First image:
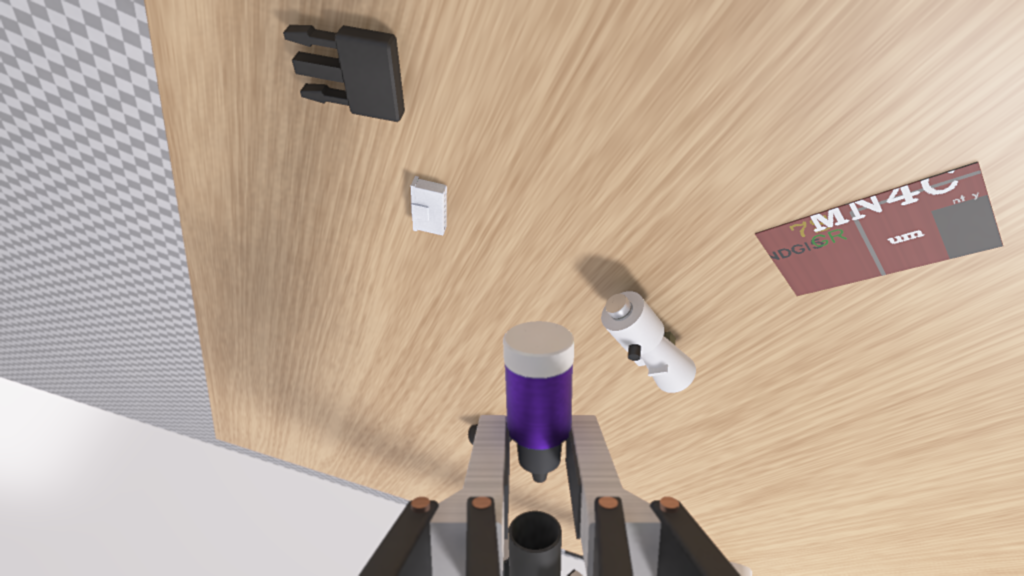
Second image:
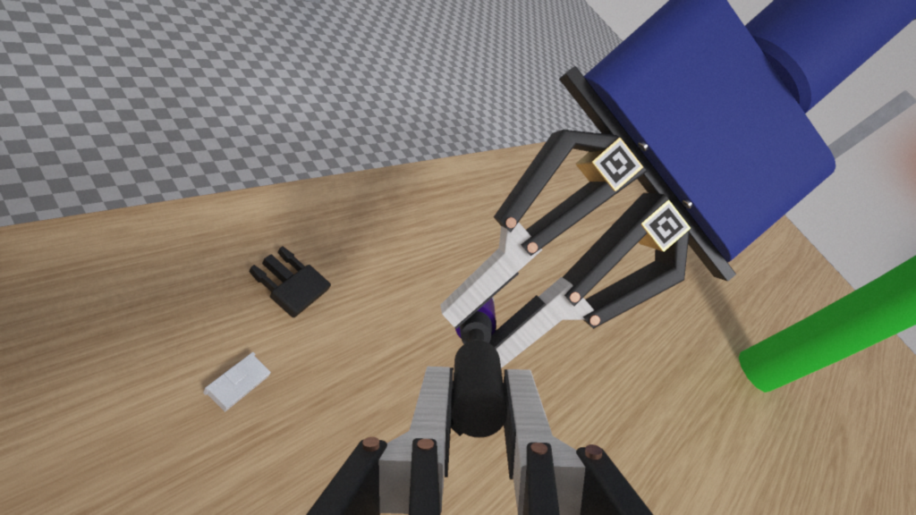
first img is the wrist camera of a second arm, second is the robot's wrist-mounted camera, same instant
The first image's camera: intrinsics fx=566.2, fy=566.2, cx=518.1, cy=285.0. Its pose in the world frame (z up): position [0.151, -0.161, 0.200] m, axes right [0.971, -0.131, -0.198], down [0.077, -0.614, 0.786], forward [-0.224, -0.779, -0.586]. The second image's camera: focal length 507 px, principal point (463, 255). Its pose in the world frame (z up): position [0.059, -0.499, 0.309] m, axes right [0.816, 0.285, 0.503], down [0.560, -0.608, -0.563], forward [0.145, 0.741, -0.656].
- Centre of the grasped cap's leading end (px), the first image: (535, 530)
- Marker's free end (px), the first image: (539, 478)
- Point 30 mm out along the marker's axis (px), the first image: (540, 542)
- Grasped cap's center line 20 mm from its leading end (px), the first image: (535, 571)
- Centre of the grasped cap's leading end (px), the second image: (477, 361)
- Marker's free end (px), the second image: (476, 343)
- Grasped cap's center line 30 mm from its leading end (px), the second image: (478, 399)
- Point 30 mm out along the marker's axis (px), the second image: (477, 376)
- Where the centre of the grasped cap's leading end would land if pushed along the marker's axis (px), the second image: (476, 338)
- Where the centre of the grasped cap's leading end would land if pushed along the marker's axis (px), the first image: (534, 482)
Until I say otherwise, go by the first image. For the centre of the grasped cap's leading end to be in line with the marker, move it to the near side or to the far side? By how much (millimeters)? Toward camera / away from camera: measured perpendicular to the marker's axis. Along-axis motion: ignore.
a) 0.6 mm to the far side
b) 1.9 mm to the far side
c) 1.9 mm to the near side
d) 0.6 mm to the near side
b
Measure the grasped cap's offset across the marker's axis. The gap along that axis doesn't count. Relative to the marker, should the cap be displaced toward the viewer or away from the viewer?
Away from the viewer
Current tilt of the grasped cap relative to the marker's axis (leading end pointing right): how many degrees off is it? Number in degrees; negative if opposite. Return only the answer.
0
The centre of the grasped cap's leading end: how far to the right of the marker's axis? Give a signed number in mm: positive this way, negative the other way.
-1.8
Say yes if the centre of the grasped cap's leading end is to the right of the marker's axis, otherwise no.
No
